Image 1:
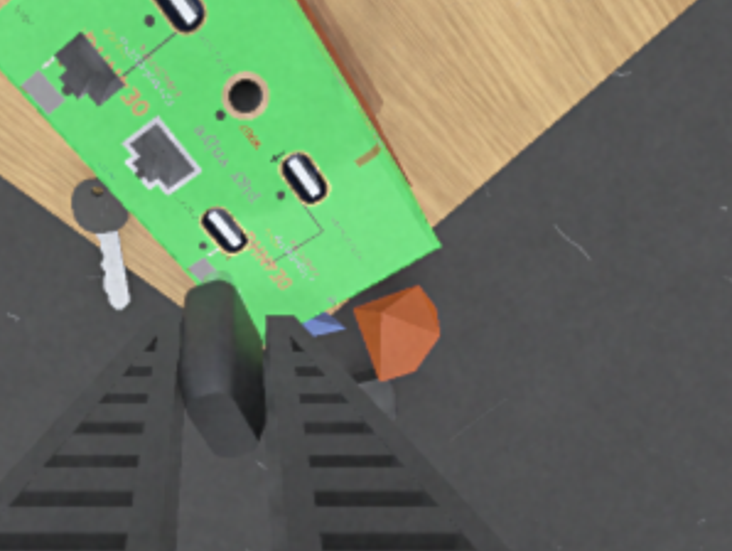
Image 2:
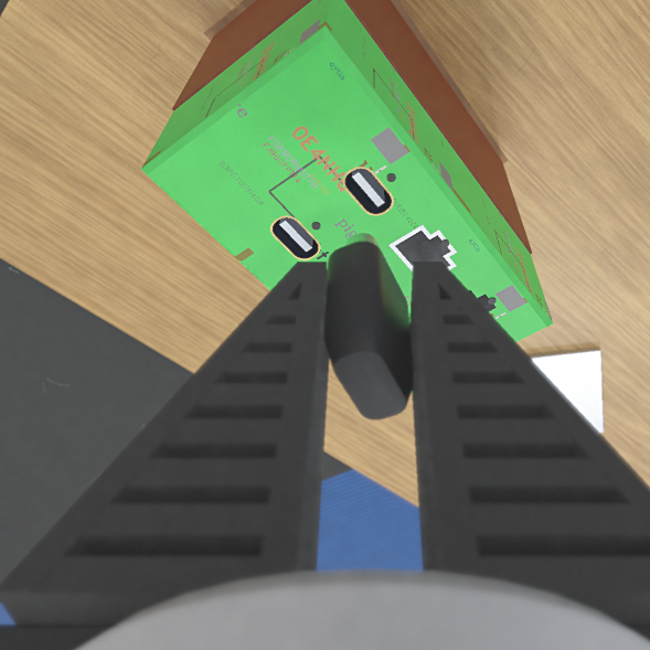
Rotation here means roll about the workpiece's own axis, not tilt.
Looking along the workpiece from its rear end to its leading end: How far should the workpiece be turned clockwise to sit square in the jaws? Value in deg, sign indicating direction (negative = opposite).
23
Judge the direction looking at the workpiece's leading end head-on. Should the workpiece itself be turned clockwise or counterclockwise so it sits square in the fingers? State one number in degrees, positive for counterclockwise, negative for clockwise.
23
